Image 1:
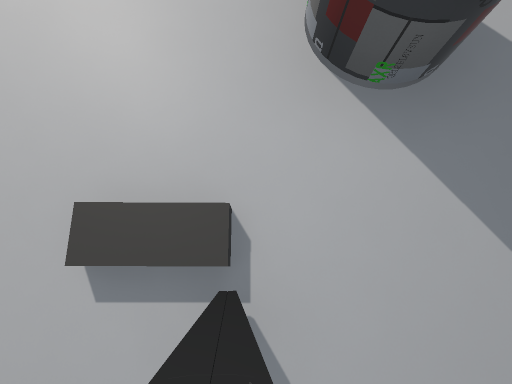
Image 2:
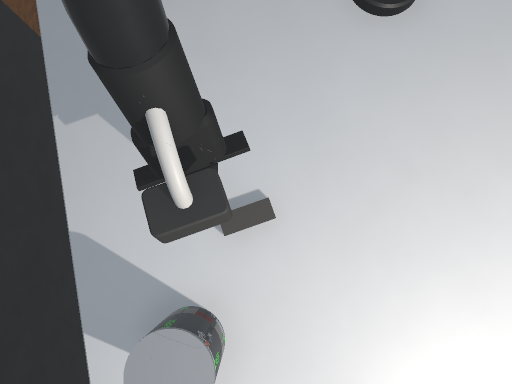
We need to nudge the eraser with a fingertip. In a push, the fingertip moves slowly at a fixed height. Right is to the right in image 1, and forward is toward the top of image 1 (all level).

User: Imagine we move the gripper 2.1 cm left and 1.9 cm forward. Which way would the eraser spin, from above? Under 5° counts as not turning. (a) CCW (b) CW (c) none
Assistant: a

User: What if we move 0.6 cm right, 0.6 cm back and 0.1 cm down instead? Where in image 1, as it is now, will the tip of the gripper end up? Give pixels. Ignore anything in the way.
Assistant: [243, 325]
